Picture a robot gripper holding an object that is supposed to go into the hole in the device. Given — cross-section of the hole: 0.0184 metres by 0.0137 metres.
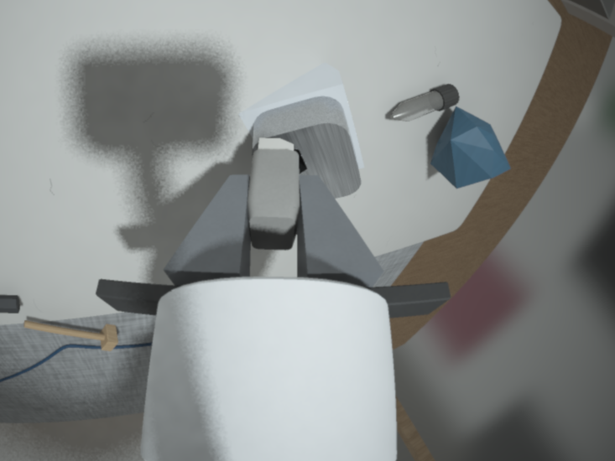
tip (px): (276, 155)
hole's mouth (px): (288, 163)
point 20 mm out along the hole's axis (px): (289, 200)
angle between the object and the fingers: 7°
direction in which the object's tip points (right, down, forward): [0.09, -0.73, 0.67]
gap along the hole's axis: 3 mm
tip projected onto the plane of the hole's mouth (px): (276, 149)
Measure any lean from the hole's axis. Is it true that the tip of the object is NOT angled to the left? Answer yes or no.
yes
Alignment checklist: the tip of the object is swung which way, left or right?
right
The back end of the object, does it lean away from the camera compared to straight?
No
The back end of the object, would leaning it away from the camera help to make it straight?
Yes
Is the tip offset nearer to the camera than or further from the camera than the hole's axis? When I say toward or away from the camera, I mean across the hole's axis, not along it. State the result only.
nearer
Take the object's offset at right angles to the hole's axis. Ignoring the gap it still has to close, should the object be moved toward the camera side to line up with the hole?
No
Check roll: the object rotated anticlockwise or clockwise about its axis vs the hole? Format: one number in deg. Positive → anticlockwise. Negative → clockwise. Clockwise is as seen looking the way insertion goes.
-20
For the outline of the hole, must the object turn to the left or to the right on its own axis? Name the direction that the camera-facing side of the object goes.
left
